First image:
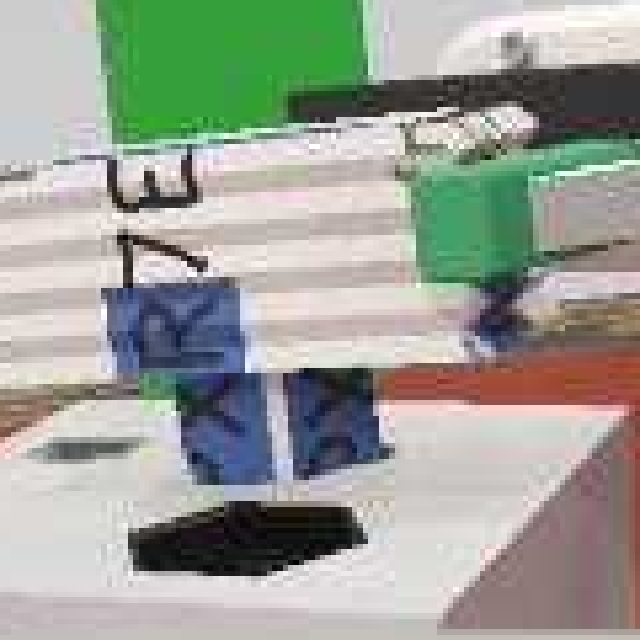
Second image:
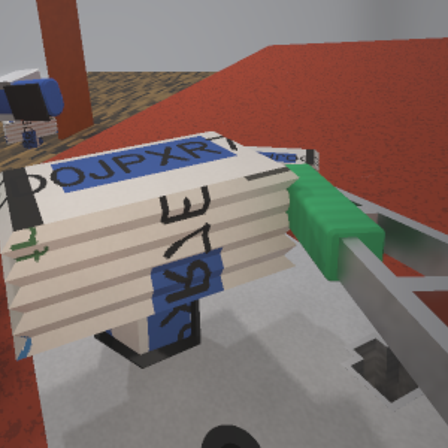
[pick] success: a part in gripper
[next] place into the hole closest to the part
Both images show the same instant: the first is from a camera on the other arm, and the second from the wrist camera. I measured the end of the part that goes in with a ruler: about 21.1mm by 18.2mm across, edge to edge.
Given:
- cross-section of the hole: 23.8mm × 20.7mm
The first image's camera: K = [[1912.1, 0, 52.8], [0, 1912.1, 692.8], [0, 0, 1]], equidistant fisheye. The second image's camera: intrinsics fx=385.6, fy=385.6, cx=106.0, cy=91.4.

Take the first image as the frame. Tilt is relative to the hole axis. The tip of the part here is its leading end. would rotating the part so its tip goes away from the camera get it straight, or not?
yes
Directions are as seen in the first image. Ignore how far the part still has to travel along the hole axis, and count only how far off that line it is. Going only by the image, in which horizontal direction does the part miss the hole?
Rightward
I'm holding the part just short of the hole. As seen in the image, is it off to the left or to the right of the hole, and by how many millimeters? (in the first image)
To the right, 4.3 mm
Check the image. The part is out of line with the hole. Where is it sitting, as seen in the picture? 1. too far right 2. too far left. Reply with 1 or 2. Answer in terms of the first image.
1
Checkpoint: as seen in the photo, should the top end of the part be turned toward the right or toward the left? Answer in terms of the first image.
right
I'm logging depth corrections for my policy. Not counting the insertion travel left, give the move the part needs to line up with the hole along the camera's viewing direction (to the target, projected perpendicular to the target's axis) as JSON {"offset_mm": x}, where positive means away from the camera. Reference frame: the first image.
{"offset_mm": -3.7}
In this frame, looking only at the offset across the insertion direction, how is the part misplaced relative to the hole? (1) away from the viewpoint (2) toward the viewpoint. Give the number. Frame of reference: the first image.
1
